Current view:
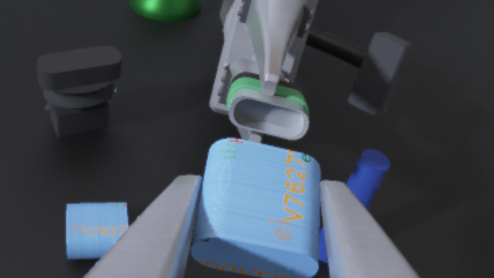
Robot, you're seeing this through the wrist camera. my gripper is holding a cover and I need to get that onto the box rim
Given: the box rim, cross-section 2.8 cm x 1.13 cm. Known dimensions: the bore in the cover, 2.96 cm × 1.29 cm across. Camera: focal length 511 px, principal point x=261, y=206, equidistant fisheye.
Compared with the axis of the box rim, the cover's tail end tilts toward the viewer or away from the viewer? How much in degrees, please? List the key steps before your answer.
Leading end at x=264, y=163
30 mm back along its center line: x=255, y=253
If it were straight, that would be at x=266, y=208
The difference has a component of 51.9 px away from the viewer
At about 3.62 px/mm, that's 51.9 / 3.62 = 14.3 mm
Its tail end leans asin(14.3 / 30) = 28° that way, so its leading end points toward the viewer
=> 28° away
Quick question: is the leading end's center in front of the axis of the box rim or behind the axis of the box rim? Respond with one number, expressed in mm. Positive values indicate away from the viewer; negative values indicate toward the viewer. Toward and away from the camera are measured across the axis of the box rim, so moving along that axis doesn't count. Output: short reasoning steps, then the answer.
Leading end at x=264, y=163, box rim at x=268, y=118
Gap along the axis ≈ 32.5 mm
Pushed straight on, it lands at x=263, y=130
Its miss has a component of 11.5 px away from the viewer
Scale that way ≈ 2.77 px/mm
Offset = 11.5 / 2.77 = 4.2 mm
=> 4.2
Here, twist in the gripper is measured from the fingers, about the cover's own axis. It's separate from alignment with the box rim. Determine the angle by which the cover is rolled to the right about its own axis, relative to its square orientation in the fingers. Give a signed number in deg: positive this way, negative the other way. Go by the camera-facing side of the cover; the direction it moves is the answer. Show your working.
Across its leading end, its midline runs from x=209, y=150 to x=318, y=175
Square in the fingers, that would run from x=208, y=158 to x=320, y=167
So it's rolled about 13° to the right
=> 13
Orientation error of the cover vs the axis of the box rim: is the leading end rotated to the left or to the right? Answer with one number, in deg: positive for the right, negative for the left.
7
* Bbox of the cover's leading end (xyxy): [208, 137, 320, 186]
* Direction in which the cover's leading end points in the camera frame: [0.08, -0.81, 0.58]
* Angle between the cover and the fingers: 23°
